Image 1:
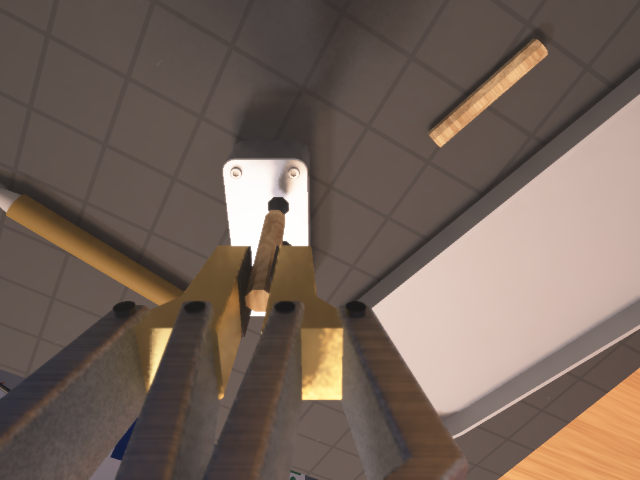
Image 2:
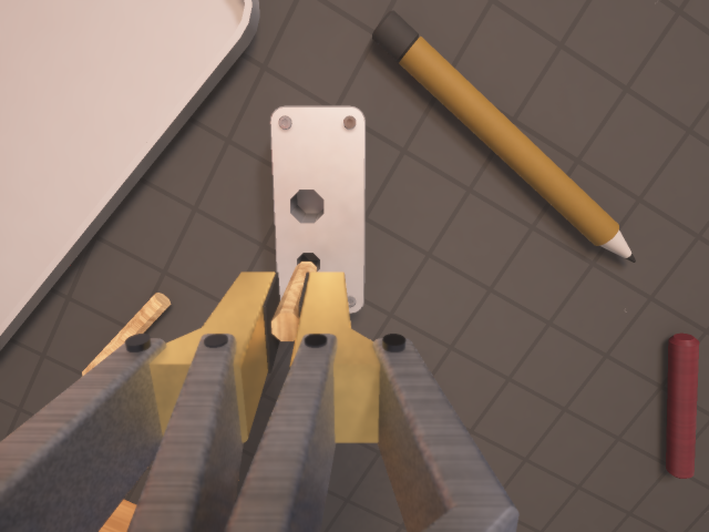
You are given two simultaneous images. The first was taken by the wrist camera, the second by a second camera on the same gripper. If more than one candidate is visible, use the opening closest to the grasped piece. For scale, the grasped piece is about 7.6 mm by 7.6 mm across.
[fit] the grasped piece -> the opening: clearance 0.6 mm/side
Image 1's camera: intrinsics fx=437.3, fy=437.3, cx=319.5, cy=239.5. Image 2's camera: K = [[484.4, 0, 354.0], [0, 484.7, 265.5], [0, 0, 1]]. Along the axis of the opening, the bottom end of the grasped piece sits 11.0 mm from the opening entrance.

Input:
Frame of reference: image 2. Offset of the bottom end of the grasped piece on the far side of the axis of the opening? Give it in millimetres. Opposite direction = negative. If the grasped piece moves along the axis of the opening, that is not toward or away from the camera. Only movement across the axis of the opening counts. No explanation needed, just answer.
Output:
-0.2
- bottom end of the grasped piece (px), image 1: (275, 219)
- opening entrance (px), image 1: (278, 206)
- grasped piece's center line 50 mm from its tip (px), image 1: (259, 299)
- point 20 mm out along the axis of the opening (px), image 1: (273, 229)
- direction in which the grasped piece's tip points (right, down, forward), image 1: [0.00, -0.49, 0.87]
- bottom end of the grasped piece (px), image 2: (306, 271)
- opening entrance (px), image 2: (308, 264)
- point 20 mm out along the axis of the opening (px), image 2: (303, 279)
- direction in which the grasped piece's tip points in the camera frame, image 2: [0.00, -0.26, 0.97]
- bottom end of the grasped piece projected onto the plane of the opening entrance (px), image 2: (309, 263)
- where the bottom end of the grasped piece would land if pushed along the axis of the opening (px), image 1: (277, 207)
